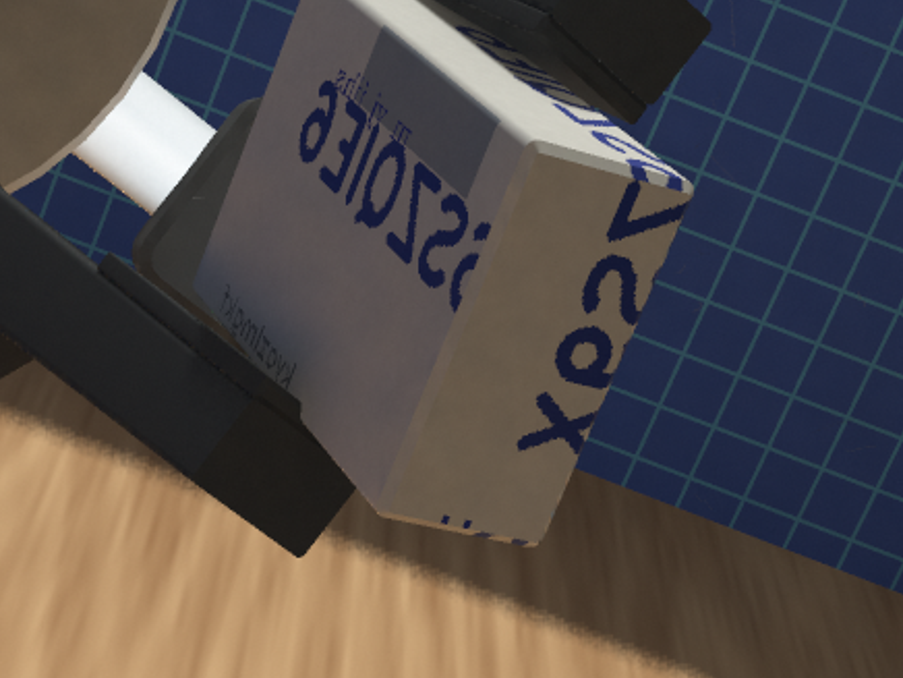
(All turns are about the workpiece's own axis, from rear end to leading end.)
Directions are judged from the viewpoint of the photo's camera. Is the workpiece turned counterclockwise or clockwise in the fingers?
counterclockwise
